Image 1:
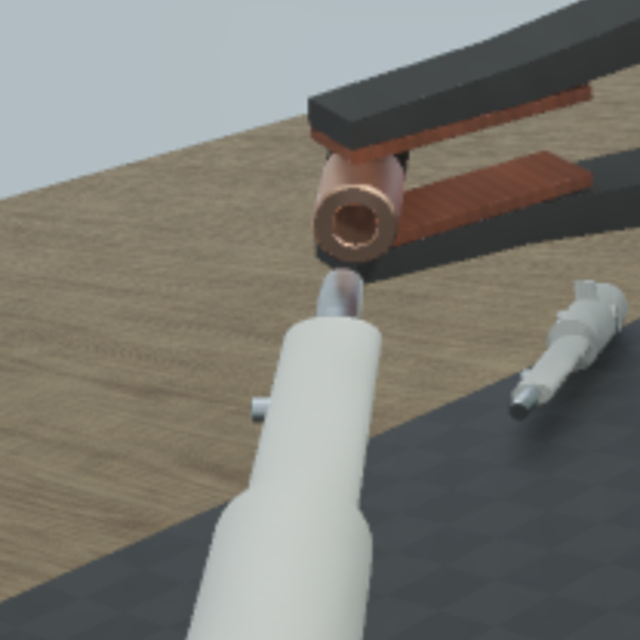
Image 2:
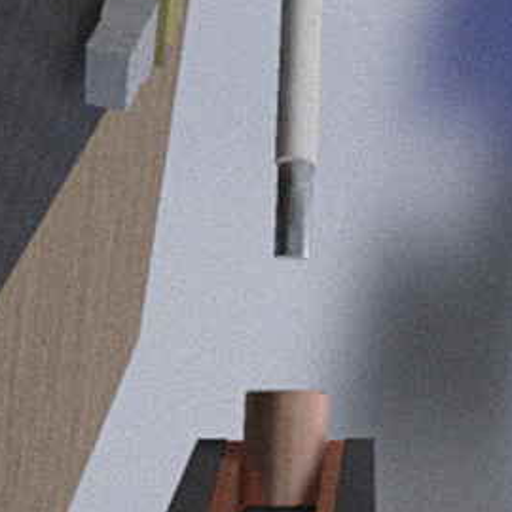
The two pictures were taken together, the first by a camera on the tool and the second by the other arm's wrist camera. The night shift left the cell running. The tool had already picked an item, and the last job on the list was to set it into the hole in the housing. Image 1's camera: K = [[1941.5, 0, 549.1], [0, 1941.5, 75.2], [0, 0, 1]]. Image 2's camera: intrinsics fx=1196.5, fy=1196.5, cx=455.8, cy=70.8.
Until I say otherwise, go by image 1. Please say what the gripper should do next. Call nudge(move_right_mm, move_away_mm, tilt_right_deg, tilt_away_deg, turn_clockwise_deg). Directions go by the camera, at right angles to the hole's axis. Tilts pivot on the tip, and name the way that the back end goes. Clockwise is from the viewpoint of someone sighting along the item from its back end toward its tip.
nudge(0.0, 0.0, 0, 0, 0)
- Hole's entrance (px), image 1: (354, 225)
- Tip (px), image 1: (343, 287)
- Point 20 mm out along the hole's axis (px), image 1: (341, 295)
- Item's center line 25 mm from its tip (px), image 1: (323, 390)
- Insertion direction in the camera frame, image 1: [-0.01, -0.35, 0.94]
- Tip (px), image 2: (291, 257)
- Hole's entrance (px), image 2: (287, 390)
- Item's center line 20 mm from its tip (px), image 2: (297, 117)
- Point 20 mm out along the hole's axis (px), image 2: (292, 241)
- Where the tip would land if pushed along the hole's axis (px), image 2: (287, 390)
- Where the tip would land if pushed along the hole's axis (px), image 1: (354, 225)
